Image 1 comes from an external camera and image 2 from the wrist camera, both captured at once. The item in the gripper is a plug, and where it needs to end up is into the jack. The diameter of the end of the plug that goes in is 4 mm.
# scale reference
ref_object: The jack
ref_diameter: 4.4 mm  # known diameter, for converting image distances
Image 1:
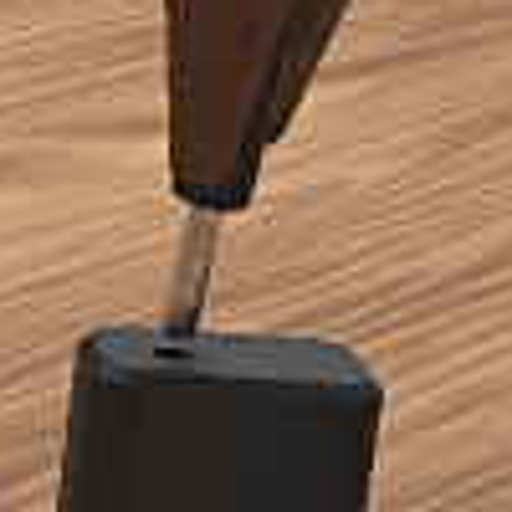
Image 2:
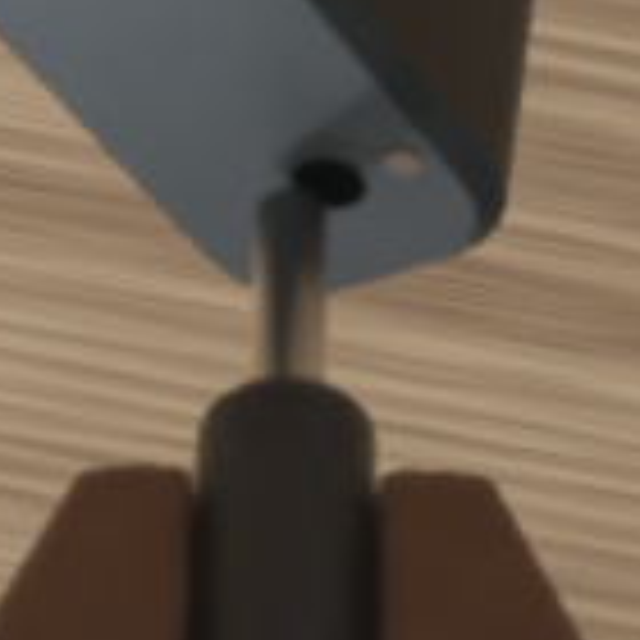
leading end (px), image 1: [176, 335]
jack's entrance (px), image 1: [172, 354]
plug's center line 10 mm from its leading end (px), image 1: [195, 256]
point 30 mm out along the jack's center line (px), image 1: [206, 92]
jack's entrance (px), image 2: [329, 182]
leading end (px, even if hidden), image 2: [291, 208]
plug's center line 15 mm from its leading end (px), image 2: [287, 399]
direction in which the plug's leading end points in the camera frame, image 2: [0.00, -0.55, 0.83]
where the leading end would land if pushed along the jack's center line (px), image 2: [296, 185]
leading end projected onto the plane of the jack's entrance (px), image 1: [174, 349]
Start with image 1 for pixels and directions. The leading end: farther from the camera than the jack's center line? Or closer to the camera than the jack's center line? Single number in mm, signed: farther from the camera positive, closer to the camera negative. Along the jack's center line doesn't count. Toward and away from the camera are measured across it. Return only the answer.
+2
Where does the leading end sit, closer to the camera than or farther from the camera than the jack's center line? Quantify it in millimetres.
2 mm farther
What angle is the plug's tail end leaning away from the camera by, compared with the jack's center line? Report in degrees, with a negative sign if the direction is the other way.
-11
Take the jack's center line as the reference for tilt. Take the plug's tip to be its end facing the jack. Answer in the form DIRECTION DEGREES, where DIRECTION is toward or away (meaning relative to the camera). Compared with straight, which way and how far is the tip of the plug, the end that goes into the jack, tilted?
away 11
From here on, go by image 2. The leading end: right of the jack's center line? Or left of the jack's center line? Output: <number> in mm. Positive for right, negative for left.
-2
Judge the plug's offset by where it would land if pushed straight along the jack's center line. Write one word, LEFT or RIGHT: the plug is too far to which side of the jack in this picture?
LEFT
